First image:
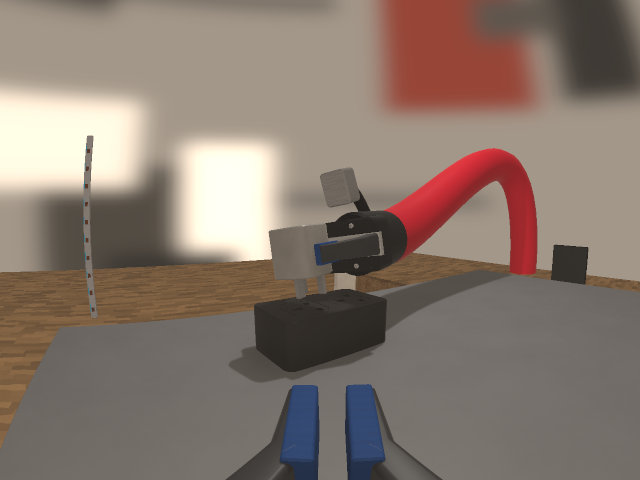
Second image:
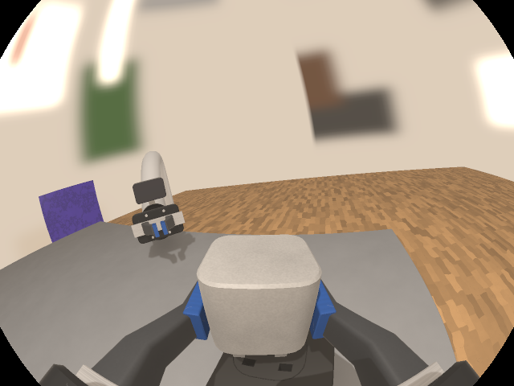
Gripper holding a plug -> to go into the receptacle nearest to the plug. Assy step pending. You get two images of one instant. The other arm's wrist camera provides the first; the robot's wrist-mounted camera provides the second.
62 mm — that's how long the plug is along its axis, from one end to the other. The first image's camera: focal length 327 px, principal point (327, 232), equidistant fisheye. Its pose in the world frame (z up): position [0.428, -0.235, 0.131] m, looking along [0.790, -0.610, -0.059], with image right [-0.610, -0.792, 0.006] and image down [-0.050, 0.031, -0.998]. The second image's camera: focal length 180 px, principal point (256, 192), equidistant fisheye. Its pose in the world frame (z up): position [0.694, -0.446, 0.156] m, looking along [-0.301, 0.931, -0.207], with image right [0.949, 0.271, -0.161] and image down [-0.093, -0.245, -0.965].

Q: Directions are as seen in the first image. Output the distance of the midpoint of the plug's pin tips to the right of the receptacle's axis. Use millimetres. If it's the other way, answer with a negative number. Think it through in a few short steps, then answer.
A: Lower end at (306, 295), receptacle at (304, 307)
Gap along the axis ≈ 12.4 mm
Pushed straight in, it lands at (306, 309)
Its miss has a component of 2.6 px to the right
Scale that way ≈ 1.1 px/mm
Offset = 2.6 / 1.1 = 2.4 mm
=> 2.4
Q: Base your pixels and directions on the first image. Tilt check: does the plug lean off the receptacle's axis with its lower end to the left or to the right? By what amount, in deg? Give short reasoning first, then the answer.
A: Lower end at (306, 295)
50 mm back along its center line: (298, 240)
If it were straight, that would be at (306, 240)
The difference has a component of 7.8 px to the left
At about 1.14 px/mm, that's 7.8 / 1.14 = 6.8 mm
Its top leans asin(6.8 / 50) = 8° that way, so its lower end points to the right
=> 8° right
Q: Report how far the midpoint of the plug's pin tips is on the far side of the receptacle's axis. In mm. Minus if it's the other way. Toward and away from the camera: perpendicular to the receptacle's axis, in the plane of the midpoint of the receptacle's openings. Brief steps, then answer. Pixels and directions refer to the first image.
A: The first image: lower end at (306, 295), receptacle at (304, 307)
The second image: lower end at (259, 342), receptacle at (270, 352)
Let g be the gap along the axis, d the offset away from the first image's camera, and s the offset to the right in the first image
s ≈ 2.4 mm
In the first image it looks 10.6 mm out along the axis: 0.96 g + 0.29 d = 10.6
In the second image it looks 8.0 mm out along the axis: 0.46 g - 0.76 d - 0.45 s = 8.0
Solving: g = 12.4 mm, d = -4.5 mm
=> -4.5
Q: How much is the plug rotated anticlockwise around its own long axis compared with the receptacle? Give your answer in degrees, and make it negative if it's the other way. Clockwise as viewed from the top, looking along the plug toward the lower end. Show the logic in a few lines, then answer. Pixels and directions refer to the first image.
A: Across its lower end, its midline runs from (295, 295) to (319, 296)
Matched to the receptacle, that would run from (298, 294) to (315, 297)
So it's rolled about 16° anticlockwise
=> 16
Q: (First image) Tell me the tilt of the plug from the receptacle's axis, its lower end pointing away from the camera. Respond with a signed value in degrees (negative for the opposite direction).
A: -4
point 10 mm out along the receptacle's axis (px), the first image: (304, 297)
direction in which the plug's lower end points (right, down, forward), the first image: [0.14, 0.99, 0.00]
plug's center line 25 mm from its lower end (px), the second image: (259, 316)
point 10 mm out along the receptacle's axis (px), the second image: (268, 345)
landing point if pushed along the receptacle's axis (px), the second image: (262, 350)
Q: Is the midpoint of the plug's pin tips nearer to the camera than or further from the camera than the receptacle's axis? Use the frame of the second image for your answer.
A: further
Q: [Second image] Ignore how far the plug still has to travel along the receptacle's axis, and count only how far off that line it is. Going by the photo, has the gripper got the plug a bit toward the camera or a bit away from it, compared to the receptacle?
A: A bit away from the camera, 2.7 mm.
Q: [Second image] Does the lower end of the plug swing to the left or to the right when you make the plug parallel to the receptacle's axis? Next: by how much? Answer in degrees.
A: 9° right
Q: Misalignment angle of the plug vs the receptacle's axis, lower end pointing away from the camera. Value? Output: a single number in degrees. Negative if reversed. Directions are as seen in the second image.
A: 0
